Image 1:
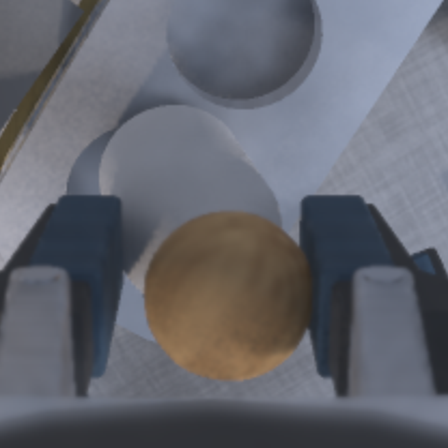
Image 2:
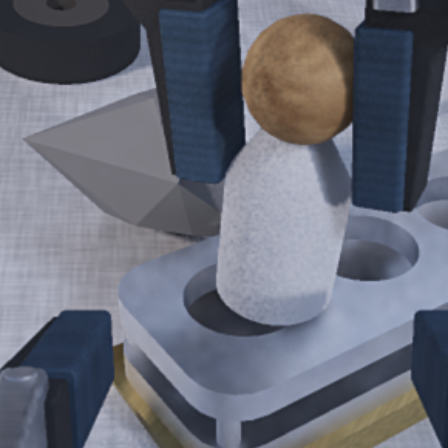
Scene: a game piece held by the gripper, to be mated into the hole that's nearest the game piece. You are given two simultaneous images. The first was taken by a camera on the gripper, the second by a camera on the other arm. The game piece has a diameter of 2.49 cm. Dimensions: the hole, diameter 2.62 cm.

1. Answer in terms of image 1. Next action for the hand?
Swing the game piece's rear end 5° to the left and 3° nearer to the camera, pivoting on its leading end. Move the game piece 5.6 mm to the left and 3.6 mm further from the camera. Then guide it straight in.
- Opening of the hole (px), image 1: (141, 196)
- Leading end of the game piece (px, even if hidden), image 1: (171, 174)
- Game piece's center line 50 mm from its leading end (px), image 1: (230, 298)
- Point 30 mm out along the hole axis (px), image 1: (148, 260)
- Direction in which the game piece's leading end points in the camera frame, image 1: [-0.18, -0.36, 0.92]
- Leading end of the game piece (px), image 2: (273, 286)
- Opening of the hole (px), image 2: (244, 296)
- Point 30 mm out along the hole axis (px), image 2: (246, 174)
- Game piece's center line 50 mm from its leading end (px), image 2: (305, 75)
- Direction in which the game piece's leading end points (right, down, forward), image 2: [-0.10, 0.71, 0.70]
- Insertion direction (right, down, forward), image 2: [-0.03, 0.76, 0.65]
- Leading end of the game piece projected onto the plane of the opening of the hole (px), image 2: (273, 291)
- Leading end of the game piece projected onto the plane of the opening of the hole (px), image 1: (171, 172)
